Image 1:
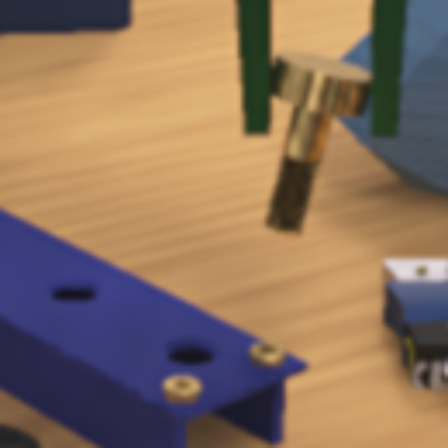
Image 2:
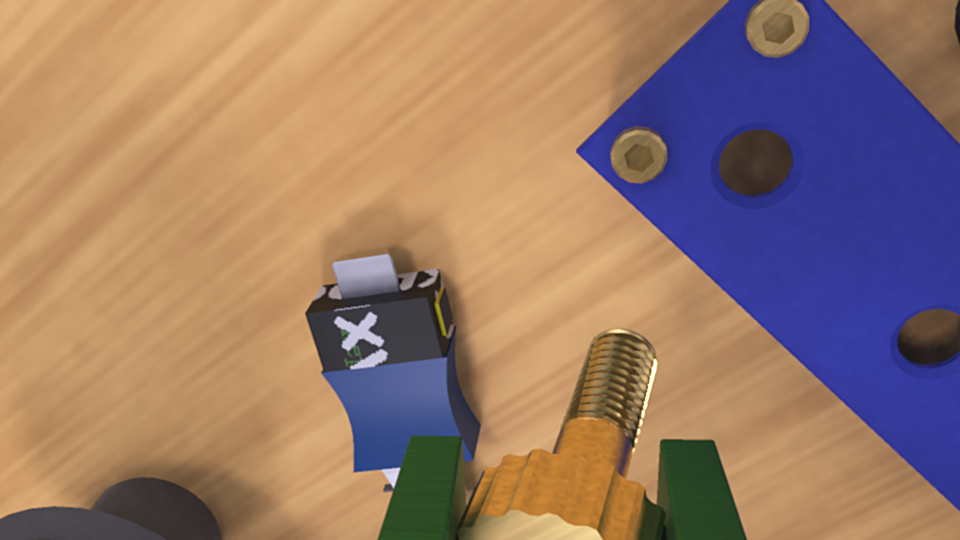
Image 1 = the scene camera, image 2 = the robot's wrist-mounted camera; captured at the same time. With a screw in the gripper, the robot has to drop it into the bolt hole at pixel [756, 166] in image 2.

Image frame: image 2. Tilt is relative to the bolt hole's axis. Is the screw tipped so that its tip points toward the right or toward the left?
Its tip points toward the right.
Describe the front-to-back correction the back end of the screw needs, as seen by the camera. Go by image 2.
Leaning toward the camera
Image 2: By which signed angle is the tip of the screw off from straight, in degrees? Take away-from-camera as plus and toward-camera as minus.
-6.1°
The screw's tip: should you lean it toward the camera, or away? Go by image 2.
away
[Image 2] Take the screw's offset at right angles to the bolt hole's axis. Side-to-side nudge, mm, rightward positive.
19.5 mm
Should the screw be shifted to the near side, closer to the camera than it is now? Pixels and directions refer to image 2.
Yes
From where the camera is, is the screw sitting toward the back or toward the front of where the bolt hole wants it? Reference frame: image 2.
back
